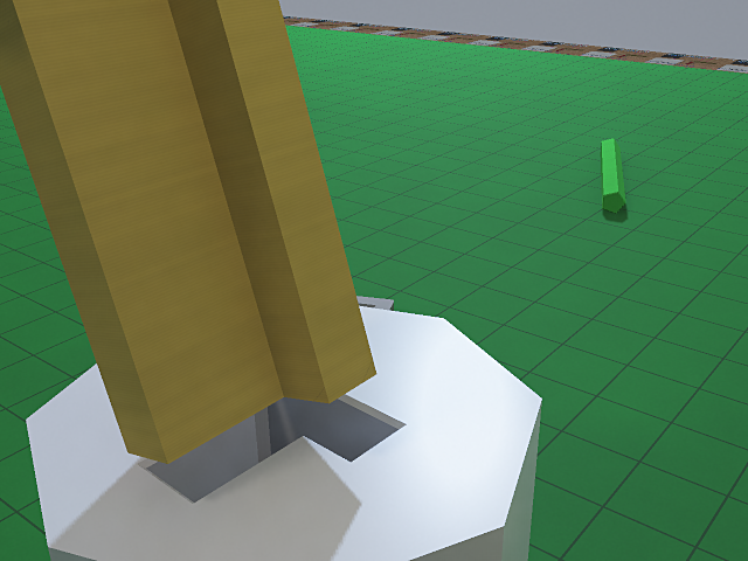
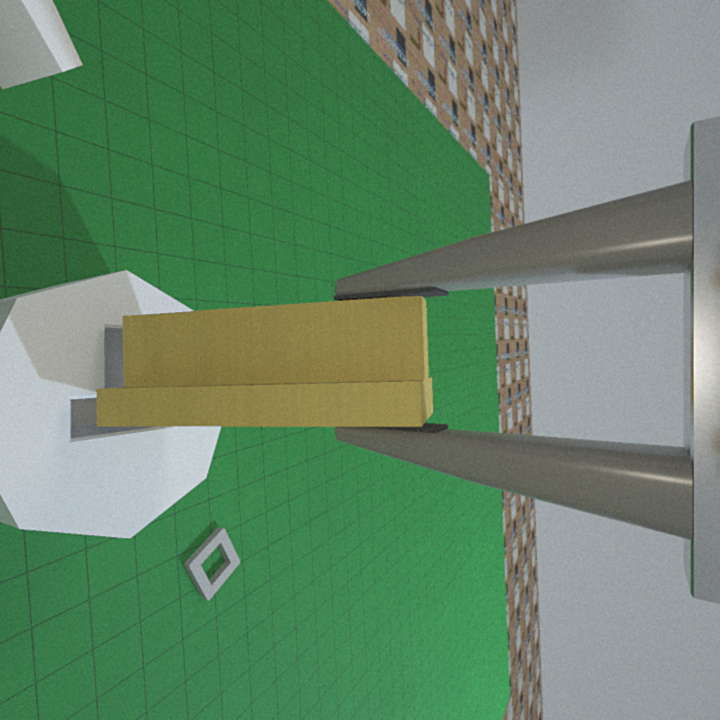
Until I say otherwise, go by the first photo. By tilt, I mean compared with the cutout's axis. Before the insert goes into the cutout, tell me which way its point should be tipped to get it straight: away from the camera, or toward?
Away
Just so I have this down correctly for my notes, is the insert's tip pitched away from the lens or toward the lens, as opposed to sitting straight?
Toward
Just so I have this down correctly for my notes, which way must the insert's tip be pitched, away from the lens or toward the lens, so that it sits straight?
Away
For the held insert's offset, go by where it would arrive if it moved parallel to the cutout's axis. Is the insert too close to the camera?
Yes.
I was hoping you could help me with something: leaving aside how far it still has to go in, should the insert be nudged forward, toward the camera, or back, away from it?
back
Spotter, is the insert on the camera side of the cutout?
Yes
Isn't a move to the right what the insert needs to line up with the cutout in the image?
Yes
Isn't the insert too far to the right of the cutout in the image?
No
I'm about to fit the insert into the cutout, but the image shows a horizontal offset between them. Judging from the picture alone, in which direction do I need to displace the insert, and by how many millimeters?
Right, 3 mm.
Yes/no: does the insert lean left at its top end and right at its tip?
yes
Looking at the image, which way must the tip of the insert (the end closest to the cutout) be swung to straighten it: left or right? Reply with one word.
left
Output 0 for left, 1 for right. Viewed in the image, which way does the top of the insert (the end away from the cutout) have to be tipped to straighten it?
1
